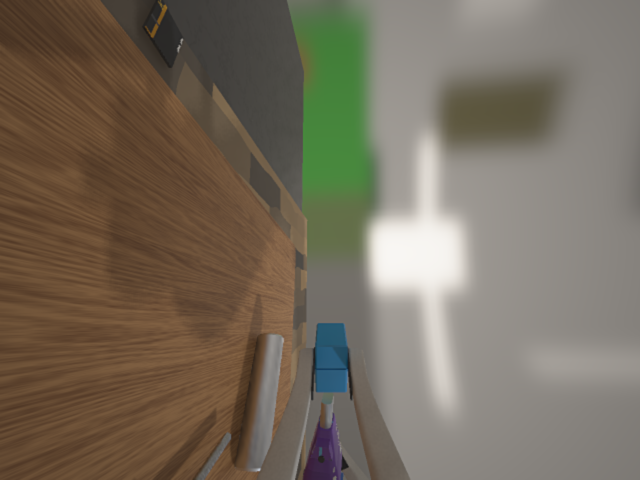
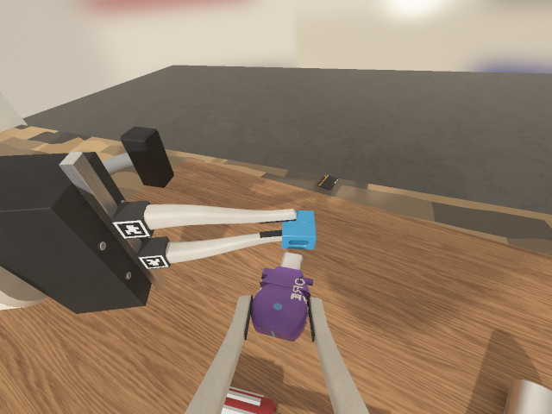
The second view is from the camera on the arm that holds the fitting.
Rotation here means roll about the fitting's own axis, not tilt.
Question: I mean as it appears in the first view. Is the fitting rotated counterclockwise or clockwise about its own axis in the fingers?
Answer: clockwise
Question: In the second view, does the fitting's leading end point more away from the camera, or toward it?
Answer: away
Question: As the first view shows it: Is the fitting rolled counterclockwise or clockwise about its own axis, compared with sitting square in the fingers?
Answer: clockwise
